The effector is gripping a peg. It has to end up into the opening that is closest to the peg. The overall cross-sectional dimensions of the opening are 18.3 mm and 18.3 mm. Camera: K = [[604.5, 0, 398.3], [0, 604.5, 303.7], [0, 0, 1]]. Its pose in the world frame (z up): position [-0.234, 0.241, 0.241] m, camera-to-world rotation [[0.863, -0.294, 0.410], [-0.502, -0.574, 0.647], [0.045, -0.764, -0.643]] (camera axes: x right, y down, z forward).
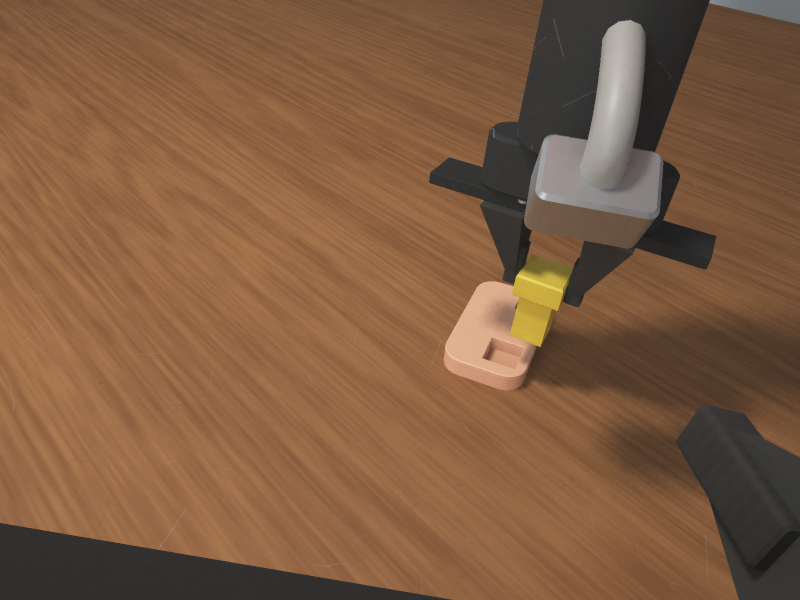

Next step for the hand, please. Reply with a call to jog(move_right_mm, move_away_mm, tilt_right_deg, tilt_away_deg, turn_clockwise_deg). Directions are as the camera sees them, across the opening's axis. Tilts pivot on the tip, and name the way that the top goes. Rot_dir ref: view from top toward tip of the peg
jog(-11.0, 1.0, -1, -3, -5)
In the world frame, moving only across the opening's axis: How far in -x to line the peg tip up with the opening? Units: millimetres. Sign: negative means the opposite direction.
6.6
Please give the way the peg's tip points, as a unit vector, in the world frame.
[-0.05, -0.02, -1.00]
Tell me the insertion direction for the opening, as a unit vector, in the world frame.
[0.00, 0.00, -1.00]
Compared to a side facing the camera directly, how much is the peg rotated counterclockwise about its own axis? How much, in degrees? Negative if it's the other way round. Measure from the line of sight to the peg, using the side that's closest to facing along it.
-9
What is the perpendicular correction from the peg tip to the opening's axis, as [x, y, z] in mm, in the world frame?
[-6.6, 8.8, 0.0]
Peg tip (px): (529, 332)
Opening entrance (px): (503, 352)
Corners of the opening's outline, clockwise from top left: (492, 337), (524, 347), (515, 368), (482, 357)
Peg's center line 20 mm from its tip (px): (538, 302)
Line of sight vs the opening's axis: 47°
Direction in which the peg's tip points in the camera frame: [-0.08, 0.79, 0.61]
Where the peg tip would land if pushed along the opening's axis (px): (523, 358)
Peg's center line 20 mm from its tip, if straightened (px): (537, 303)
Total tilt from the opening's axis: 3°
